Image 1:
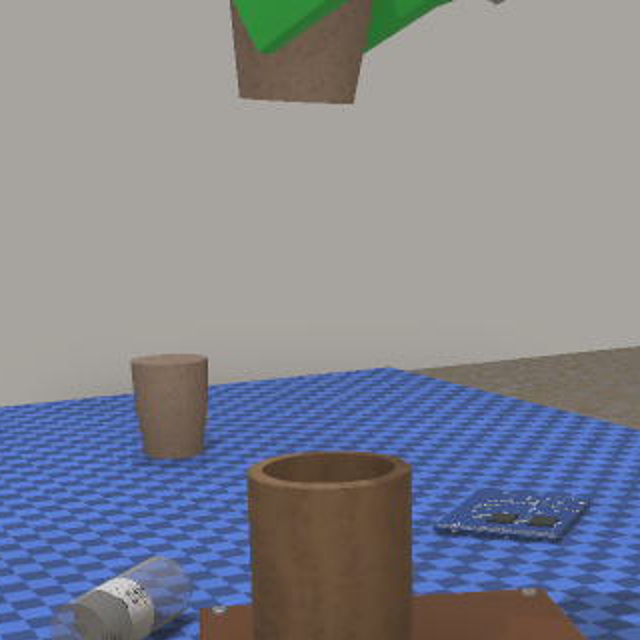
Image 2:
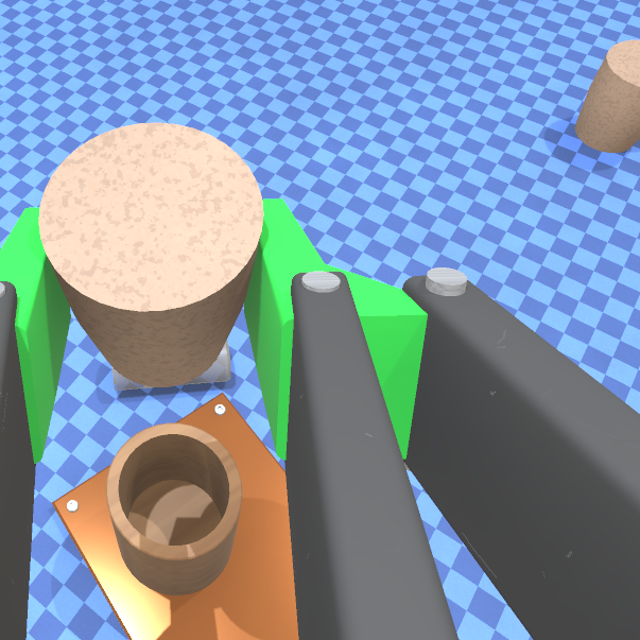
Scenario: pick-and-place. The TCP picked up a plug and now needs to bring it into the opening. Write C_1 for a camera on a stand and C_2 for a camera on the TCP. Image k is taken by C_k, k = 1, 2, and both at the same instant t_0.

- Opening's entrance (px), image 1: (328, 467)
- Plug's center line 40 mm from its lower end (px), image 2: (149, 212)
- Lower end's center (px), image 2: (161, 325)
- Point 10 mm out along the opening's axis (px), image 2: (173, 475)
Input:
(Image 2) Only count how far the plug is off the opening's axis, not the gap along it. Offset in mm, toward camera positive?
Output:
-4.9 mm
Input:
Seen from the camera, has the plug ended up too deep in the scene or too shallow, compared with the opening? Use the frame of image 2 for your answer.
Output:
Too deep
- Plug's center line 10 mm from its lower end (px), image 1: (298, 53)
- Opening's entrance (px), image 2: (173, 487)
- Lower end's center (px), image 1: (296, 100)
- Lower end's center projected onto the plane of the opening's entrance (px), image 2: (167, 470)
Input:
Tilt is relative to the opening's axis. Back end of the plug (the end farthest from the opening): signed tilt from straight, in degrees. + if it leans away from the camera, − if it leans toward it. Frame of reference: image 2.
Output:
-6°
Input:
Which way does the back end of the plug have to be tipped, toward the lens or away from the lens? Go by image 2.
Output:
Away from the lens
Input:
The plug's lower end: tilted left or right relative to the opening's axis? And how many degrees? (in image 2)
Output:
Right, 1 deg
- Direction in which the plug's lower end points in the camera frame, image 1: [-0.05, 0.96, 0.29]
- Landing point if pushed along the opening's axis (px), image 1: (307, 467)
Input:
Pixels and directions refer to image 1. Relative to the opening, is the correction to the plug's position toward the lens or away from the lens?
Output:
Toward the lens
